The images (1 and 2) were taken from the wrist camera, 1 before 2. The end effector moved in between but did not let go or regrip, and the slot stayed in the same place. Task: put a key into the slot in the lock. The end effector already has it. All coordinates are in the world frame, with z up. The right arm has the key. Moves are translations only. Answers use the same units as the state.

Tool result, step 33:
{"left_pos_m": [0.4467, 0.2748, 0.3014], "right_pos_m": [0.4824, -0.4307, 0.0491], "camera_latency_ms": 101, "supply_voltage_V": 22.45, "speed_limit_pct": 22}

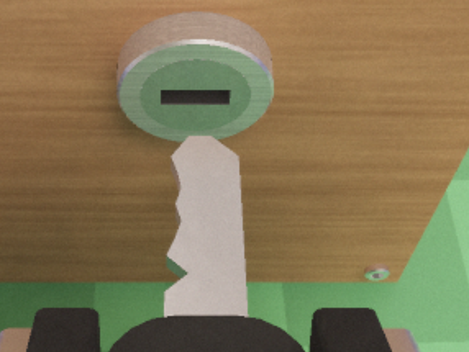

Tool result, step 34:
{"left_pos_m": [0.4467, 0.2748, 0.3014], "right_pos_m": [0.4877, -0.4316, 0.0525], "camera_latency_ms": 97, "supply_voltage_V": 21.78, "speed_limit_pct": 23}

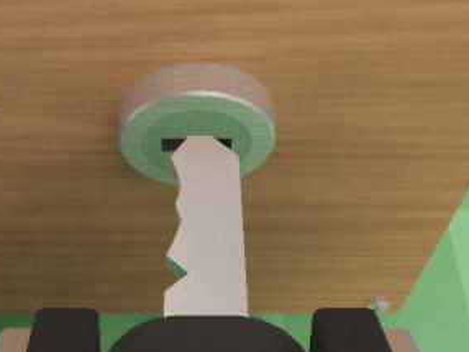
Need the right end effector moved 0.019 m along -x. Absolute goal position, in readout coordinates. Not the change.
[0.4687, -0.4316, 0.0525]

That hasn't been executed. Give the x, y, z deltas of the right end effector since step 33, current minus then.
[0.0053, -0.0009, 0.0034]
